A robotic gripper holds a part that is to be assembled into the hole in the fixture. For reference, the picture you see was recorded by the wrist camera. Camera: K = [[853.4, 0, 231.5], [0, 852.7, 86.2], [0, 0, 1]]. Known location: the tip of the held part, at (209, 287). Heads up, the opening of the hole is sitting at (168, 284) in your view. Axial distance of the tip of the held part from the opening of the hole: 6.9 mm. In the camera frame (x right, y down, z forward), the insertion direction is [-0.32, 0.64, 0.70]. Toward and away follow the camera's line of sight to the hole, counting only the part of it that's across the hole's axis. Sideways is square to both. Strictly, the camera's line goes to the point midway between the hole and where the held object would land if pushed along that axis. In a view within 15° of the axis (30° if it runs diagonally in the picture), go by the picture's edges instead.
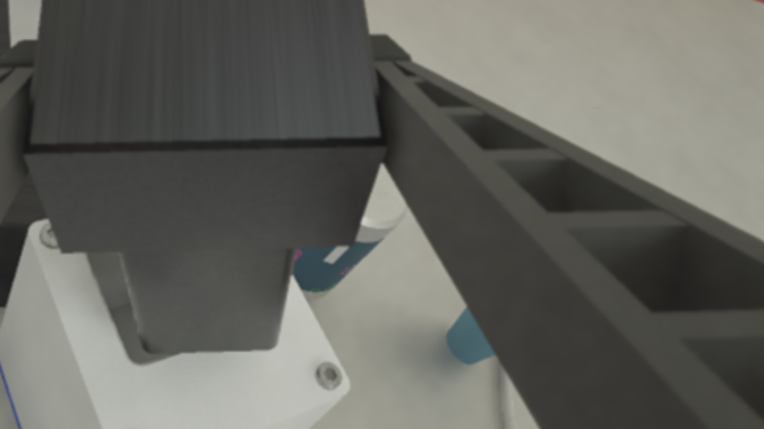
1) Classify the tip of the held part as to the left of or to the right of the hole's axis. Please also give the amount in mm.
9 mm right
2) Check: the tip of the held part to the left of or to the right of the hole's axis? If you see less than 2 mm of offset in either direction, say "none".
Right
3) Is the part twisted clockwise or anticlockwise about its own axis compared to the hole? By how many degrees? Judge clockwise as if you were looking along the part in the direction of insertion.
24° clockwise
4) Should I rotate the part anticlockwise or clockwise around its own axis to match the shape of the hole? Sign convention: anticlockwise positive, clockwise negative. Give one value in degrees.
24
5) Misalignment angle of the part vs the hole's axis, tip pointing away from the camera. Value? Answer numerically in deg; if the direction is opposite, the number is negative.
16
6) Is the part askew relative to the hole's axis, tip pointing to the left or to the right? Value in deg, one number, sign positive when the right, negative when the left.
12
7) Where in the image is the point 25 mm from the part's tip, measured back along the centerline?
(208, 247)
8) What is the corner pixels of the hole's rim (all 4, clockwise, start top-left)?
(83, 244), (197, 215), (252, 324), (133, 366)
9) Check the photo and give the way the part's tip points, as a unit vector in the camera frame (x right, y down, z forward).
[-0.02, 0.56, 0.83]
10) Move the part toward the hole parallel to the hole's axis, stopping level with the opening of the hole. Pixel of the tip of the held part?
(201, 299)
